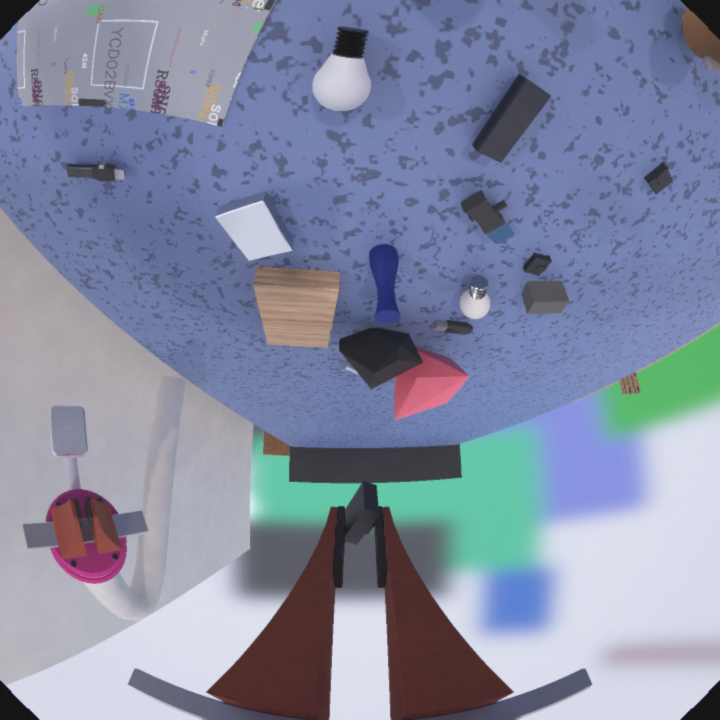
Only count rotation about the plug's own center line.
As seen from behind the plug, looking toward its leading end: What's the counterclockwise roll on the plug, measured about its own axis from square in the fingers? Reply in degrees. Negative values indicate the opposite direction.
-24

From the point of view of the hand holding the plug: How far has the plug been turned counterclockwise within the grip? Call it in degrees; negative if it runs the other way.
-24

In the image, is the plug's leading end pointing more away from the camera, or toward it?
Away

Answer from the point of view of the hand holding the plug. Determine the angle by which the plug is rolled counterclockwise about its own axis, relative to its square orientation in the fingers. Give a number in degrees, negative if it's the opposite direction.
-24
